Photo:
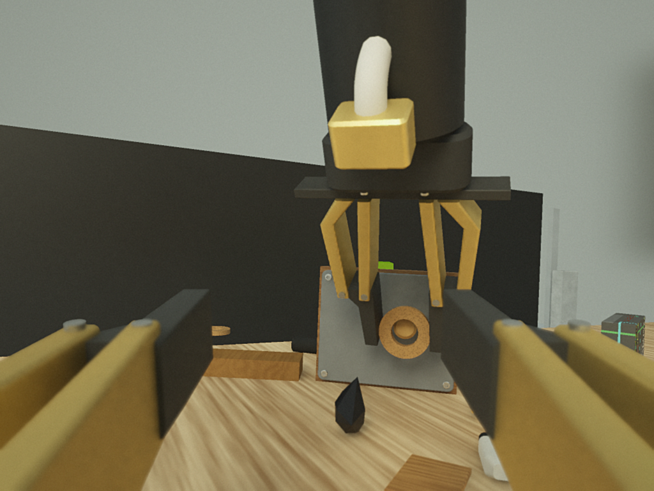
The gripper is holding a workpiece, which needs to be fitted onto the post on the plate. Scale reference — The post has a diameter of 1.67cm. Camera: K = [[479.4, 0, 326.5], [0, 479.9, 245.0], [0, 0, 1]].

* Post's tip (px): [404, 327]
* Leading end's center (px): [405, 331]
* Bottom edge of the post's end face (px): [404, 336]
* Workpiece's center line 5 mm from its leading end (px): [404, 332]
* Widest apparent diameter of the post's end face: 18 px
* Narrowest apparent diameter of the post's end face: 18 px
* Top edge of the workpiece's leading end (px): [405, 305]
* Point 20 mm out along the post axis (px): [403, 332]
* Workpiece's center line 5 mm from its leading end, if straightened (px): [405, 332]
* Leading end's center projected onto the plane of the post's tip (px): [406, 329]
